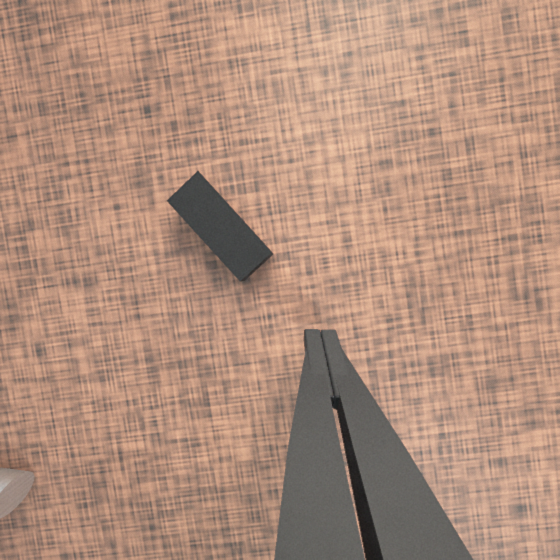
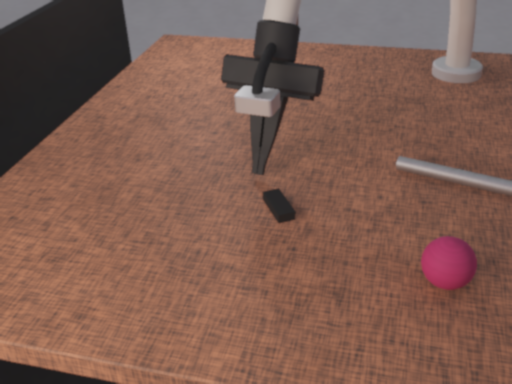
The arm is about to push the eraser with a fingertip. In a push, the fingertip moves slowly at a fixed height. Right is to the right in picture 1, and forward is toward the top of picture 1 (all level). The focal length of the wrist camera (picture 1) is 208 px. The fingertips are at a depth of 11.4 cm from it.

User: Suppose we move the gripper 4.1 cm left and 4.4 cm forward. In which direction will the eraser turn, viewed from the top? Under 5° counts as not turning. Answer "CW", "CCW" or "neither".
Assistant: neither

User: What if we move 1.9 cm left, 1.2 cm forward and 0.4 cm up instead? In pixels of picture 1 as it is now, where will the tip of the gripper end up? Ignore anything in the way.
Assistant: [284, 314]

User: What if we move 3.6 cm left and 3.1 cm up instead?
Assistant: [243, 356]
